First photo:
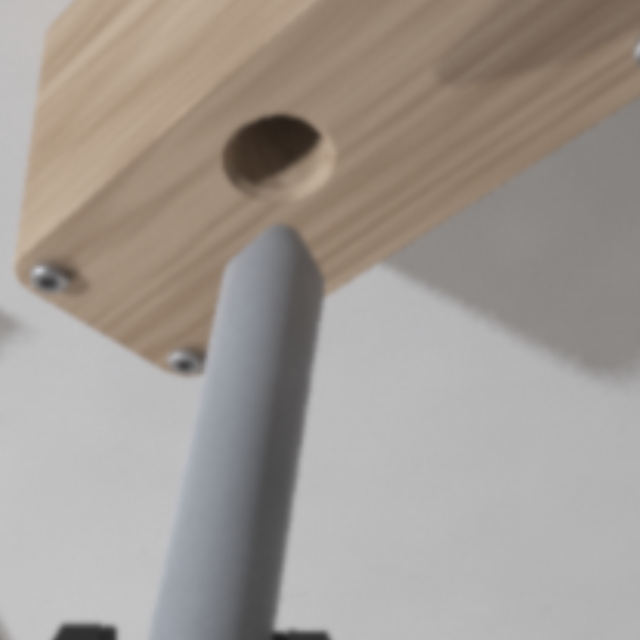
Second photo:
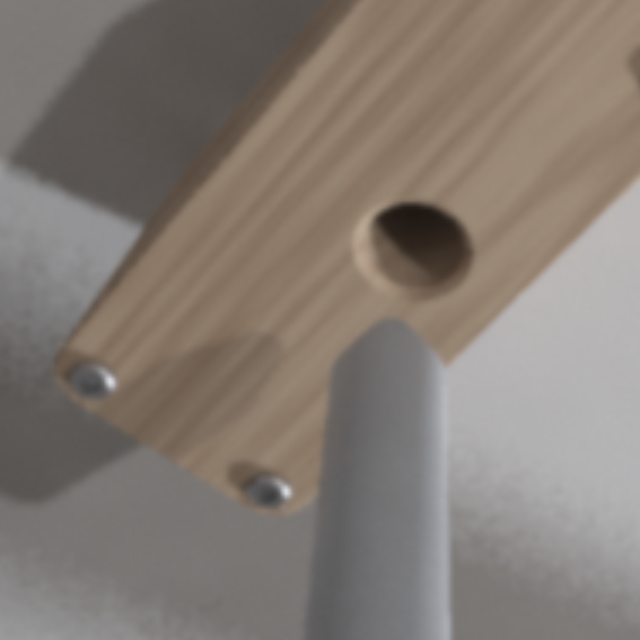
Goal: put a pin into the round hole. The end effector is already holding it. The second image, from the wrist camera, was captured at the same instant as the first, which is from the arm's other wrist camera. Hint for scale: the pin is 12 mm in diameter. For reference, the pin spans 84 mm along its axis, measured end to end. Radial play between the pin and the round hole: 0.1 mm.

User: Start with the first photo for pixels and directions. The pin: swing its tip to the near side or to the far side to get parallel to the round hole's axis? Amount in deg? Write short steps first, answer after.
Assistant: If it were straight, the pin would be seen about 46° from end-on
It's seen about 42° from end-on
Its rear end leans 46 - 42 = 4° to the near side, so its tip points to the far side
Answer: 4 deg to the near side
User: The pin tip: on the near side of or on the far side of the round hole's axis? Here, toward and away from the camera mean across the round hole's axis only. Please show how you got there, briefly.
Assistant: The first photo: tip at (281, 242), round hole at (278, 159)
The second photo: tip at (390, 337), round hole at (413, 250)
Let g be the gap along the axis, d the offset away from the first photo's camera, and s the offset to the right in the first photo
s ≈ 0.4 mm
In the first photo it looks 9.4 mm out along the axis: 0.67 g + 0.74 d = 9.4
In the second photo it looks 9.9 mm out along the axis: 0.52 g - 0.78 d + 0.34 s = 9.9
Solving: g = 16.0 mm, d = -1.8 mm
Answer: Near side
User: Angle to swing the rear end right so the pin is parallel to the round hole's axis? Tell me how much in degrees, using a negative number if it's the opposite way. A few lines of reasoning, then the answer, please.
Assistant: Tip at (281, 242)
50 mm back along its center line: (219, 591)
If it were straight, that would be at (283, 613)
The difference has a component of 63.5 px left
At about 10.03 px/mm, that's 63.5 / 10.03 = 6.3 mm
Its rear end leans asin(6.3 / 50) = 7° that way, so its tip points right
Answer: 7
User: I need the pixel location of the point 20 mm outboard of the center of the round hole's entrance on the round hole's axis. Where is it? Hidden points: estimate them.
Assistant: (278, 278)
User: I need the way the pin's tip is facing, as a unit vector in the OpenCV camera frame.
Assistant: [0.17, -0.84, 0.51]
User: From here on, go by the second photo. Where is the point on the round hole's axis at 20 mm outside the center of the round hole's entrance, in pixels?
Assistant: (384, 344)
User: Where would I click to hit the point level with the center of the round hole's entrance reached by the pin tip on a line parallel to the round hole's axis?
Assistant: (412, 264)
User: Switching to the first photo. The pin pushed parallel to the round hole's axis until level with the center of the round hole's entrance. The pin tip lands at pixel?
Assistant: (281, 148)
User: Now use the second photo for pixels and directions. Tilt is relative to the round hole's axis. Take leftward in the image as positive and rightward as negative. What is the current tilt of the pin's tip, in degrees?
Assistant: 8°
